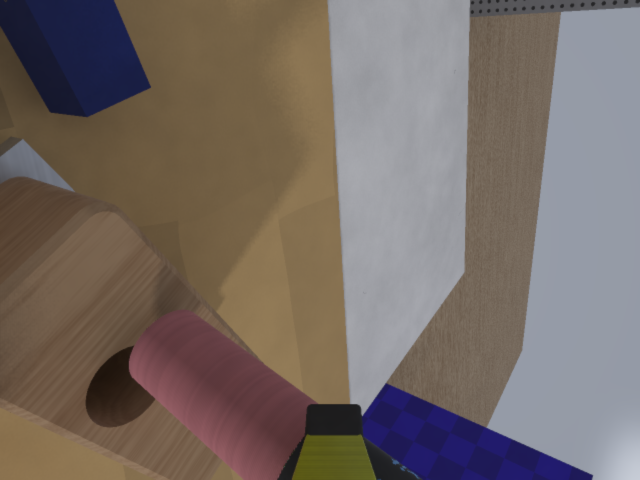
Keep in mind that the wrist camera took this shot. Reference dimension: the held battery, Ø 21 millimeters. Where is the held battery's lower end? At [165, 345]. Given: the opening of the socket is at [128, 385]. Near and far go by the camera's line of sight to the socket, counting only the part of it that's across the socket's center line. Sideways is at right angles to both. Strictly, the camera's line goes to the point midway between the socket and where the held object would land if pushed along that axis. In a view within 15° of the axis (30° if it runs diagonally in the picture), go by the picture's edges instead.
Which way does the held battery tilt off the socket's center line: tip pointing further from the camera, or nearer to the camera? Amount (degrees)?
10.0 deg nearer
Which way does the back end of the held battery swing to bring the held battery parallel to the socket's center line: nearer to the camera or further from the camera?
Nearer
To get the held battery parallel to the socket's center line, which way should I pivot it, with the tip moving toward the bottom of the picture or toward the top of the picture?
Down
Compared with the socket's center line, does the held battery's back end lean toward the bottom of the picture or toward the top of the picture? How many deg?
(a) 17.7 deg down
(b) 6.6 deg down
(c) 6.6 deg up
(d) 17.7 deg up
b
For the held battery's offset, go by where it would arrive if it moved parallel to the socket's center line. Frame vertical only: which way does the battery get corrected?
Toward the bottom
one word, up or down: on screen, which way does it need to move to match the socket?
down
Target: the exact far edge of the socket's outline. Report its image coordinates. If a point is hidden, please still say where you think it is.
[154, 400]
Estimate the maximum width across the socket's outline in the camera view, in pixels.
96
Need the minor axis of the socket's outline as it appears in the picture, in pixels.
63
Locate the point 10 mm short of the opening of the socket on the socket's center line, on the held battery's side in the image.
[150, 401]
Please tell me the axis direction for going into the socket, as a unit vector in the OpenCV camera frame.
[-0.81, -0.21, 0.55]
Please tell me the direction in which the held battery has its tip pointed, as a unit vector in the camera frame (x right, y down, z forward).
[-0.79, -0.40, 0.46]
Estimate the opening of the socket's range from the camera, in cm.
13.7 cm
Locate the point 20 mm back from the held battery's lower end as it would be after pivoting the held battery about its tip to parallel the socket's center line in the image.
[218, 375]
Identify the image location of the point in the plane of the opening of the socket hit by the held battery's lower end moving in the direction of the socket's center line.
[147, 335]
